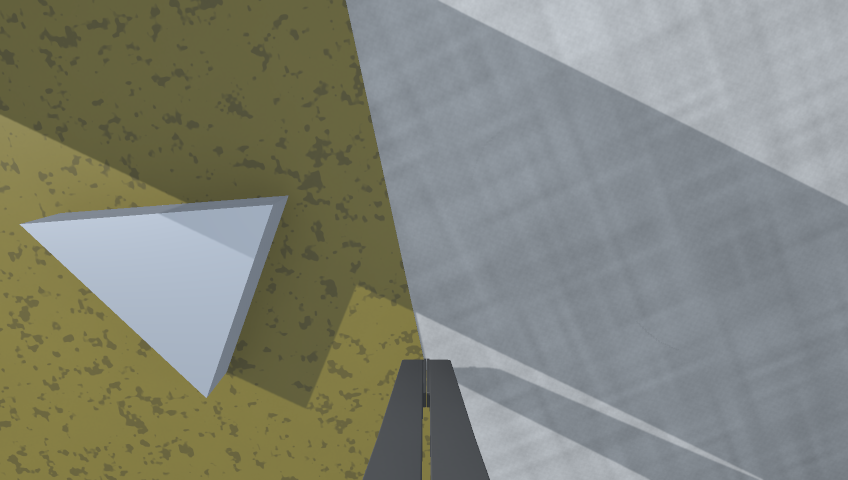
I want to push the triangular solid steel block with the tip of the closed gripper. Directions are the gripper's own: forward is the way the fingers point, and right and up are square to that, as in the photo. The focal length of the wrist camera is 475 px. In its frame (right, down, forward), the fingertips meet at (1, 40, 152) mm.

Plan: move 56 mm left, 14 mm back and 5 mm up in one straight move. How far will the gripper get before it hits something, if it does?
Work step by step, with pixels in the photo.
Path of the gripper's tip: (426, 365) to (232, 374)
Height above the table: 8 mm to 22 mm
Nothing is in the way.
Answer: All the way
